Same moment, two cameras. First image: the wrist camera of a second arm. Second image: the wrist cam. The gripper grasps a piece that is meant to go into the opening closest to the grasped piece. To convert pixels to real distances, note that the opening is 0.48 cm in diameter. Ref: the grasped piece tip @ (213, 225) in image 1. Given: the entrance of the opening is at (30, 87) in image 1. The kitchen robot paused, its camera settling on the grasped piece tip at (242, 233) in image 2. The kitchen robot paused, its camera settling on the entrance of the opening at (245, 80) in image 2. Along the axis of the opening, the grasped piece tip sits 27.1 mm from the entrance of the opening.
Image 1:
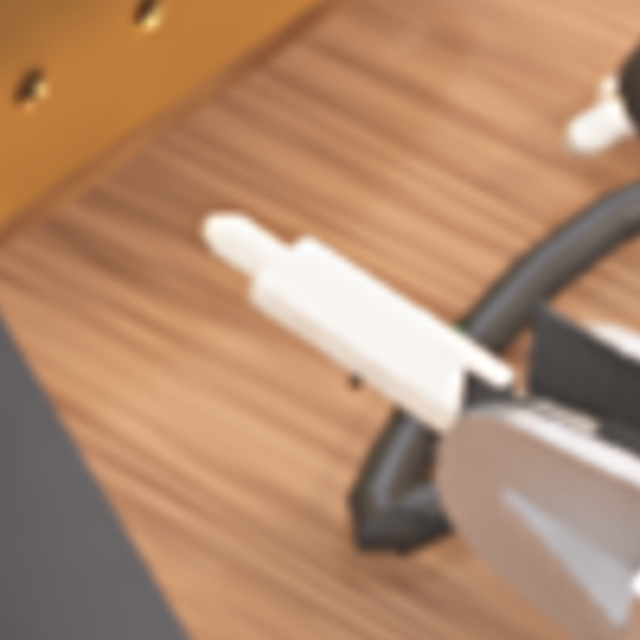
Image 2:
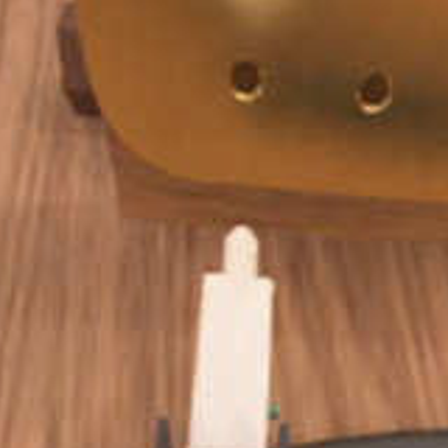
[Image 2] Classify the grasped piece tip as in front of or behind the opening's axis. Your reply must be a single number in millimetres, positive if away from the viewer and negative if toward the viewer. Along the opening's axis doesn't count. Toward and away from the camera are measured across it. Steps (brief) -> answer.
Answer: Image 2: tip at (242, 233), opening at (245, 80)
Image 1: tip at (213, 225), opening at (30, 87)
Let g be the gap along the axis, d the offset away from image 2's camera, and s the offset to the right in image 2
s ≈ 0.9 mm
In image 2 it looks 17.1 mm out along the axis: 0.49 g + 0.87 d - 0.01 s = 17.1
In image 1 it looks 24.8 mm out along the axis: 0.84 g + 0.4 d + 0.37 s = 24.8
Solving: g = 27.0 mm, d = 4.5 mm
So: 4.5
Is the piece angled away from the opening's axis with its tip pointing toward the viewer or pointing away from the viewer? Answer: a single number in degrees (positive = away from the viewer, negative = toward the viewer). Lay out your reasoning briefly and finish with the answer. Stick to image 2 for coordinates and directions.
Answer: Tip at (242, 233)
30 mm back along its center line: (229, 417)
If it were straight, that would be at (231, 412)
The difference has a component of 5.5 px away from the viewer
At about 4.76 px/mm, that's 5.5 / 4.76 = 1.2 mm
Its rear end leans asin(1.2 / 30) = 2° that way, so its tip points toward the viewer
So: -2
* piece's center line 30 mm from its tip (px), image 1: (430, 371)
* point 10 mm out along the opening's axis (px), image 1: (94, 127)
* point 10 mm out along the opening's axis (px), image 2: (242, 122)
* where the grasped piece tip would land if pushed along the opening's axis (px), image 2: (249, 111)
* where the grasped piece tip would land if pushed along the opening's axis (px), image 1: (35, 114)
